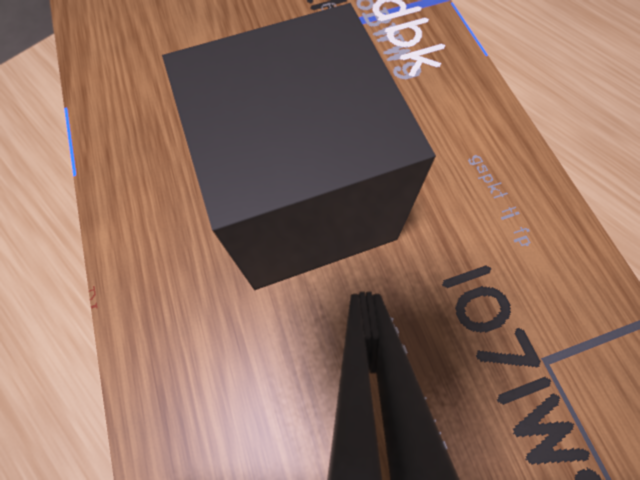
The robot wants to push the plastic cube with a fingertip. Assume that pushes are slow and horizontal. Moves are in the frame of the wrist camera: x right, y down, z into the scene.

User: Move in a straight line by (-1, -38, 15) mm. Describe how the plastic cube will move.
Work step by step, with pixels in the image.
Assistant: The push goes from (364, 308) to (355, 175).
In the image, it goes mostly up.
The center of mass is at (297, 161). Projected to the push's height, it's at (294, 137).
The push's line passes right of the center of mass.
Pushing up, right of the center of mass, turns it counterclockwise.
Answer: It slides, and turns counterclockwise by about 10° (seen from above).

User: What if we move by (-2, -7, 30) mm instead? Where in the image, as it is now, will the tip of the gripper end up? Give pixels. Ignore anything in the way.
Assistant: (347, 272)
